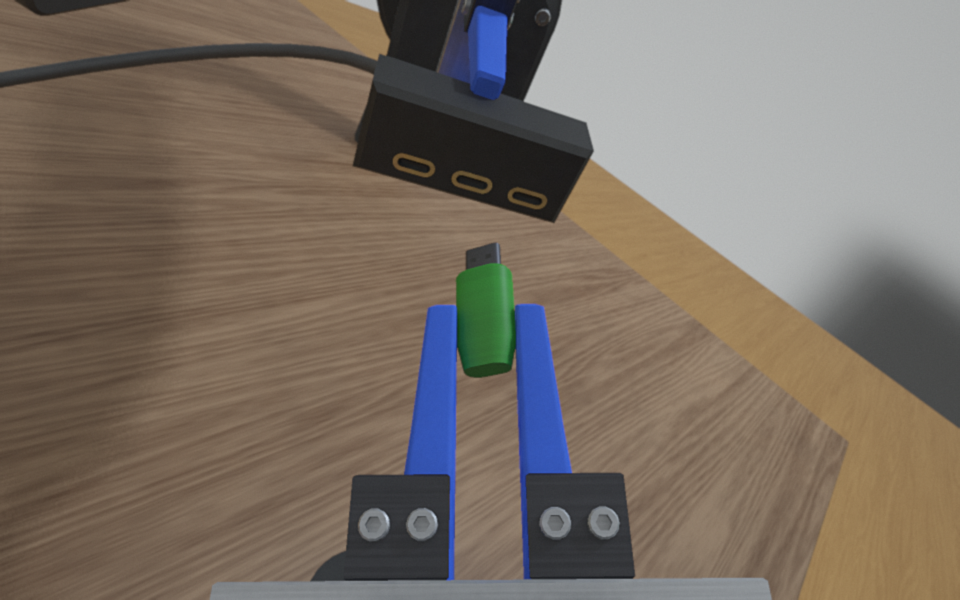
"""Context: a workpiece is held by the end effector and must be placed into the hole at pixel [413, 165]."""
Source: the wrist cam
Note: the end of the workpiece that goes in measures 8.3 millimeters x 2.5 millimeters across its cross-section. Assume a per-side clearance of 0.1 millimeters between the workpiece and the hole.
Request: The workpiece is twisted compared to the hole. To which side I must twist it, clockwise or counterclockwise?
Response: Clockwise
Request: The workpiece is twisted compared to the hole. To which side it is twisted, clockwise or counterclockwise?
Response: Counterclockwise
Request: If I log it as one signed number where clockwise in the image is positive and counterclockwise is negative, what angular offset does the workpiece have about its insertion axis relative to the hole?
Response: -44°
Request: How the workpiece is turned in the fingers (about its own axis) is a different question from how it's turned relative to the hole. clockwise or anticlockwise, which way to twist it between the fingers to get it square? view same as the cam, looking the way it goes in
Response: clockwise
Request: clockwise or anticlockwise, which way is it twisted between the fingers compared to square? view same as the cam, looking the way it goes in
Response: anticlockwise
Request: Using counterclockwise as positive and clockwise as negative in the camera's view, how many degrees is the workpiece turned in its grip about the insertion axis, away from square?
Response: +23°
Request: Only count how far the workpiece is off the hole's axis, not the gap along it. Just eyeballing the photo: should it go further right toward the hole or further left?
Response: It should go further left.
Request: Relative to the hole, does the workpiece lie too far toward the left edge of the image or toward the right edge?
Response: It lies too far toward the right edge.
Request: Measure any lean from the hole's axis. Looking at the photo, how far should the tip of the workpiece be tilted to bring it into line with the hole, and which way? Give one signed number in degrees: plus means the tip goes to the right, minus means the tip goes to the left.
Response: 3°
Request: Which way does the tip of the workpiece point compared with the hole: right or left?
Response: Left
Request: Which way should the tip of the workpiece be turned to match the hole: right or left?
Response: Right
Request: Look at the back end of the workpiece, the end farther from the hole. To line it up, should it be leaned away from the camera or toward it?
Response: Toward it
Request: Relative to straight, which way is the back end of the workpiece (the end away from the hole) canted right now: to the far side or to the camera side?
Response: Far side
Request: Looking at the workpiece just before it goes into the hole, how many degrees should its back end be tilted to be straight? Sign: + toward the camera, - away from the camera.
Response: +15°
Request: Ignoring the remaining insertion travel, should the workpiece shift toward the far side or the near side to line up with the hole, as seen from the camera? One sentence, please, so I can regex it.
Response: It should shift toward the near side.
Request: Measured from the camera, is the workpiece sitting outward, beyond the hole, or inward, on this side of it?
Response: Outward
